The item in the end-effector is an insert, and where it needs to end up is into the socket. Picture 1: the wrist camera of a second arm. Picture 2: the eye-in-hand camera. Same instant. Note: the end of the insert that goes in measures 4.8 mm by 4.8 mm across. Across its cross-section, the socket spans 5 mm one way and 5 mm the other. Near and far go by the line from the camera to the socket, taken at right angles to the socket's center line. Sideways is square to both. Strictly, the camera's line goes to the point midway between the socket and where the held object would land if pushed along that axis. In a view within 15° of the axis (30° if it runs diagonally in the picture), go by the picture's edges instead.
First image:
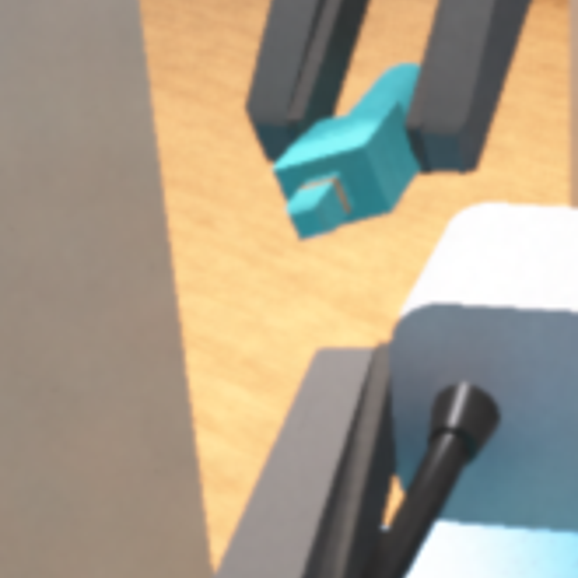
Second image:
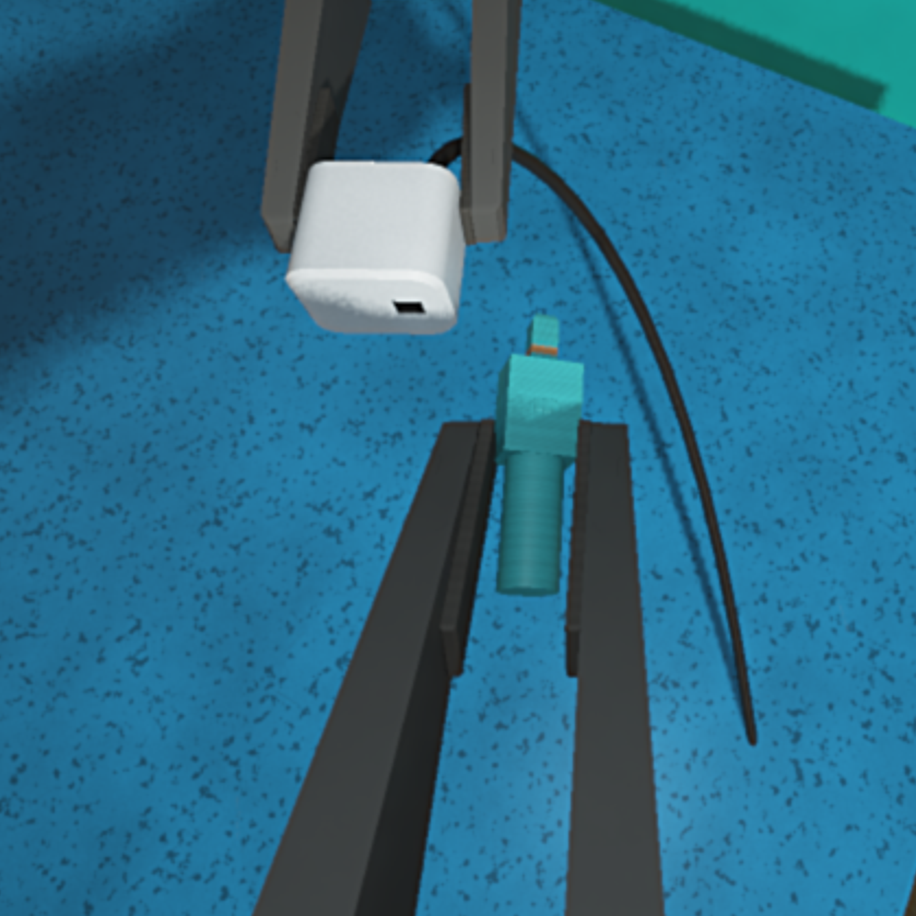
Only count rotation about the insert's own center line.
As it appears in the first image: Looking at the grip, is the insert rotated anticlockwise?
Yes

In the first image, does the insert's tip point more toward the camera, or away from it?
Toward

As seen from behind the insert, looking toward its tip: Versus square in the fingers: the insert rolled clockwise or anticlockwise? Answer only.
Clockwise

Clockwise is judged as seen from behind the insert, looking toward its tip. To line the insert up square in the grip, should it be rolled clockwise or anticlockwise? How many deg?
Anticlockwise, 19°
